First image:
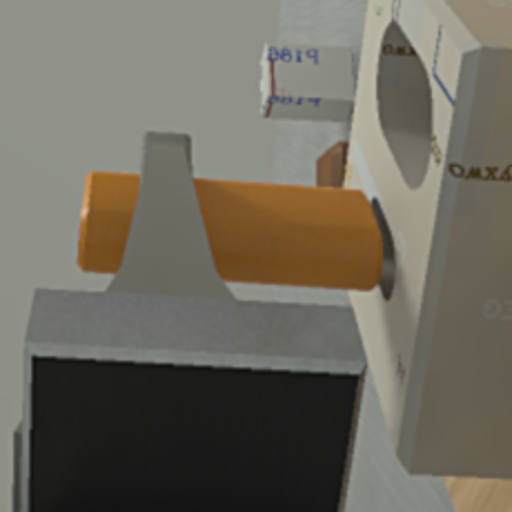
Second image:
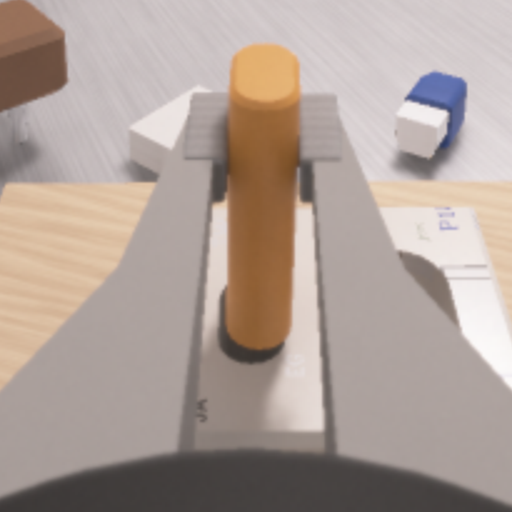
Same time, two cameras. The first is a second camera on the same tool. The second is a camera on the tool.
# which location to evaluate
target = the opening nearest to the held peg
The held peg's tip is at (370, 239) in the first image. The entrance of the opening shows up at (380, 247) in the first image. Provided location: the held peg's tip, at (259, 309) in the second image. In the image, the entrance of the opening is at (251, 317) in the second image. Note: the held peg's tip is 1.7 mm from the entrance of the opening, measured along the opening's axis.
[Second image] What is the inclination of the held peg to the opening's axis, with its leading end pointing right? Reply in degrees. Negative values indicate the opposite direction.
-1
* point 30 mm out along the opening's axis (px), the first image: (181, 236)
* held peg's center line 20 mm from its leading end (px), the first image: (237, 230)
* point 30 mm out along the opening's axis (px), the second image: (251, 158)
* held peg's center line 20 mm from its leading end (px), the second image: (261, 204)
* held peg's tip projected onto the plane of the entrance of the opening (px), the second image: (259, 317)
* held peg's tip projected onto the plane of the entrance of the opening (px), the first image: (381, 239)
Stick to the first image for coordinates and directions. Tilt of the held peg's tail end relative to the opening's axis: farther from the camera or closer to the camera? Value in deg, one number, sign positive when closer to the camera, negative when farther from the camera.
1
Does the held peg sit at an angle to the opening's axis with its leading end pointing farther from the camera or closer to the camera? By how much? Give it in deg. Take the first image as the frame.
1 deg farther
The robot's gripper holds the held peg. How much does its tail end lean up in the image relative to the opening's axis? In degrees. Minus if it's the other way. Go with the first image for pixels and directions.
1
